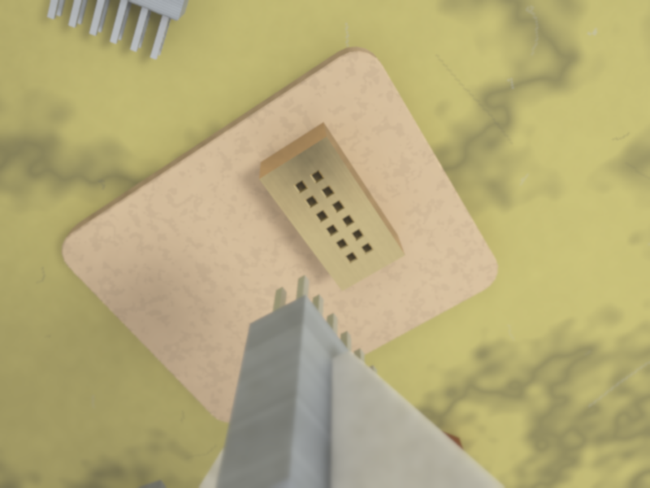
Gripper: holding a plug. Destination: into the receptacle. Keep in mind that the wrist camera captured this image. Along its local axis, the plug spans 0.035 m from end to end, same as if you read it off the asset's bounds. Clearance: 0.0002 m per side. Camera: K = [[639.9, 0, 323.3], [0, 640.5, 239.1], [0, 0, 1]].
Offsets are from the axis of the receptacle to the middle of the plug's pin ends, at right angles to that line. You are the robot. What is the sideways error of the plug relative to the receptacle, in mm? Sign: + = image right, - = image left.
-4 mm

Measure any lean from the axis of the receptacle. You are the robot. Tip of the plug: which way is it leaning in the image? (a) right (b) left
a

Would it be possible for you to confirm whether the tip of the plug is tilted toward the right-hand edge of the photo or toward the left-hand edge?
It is tilted toward the right-hand edge.
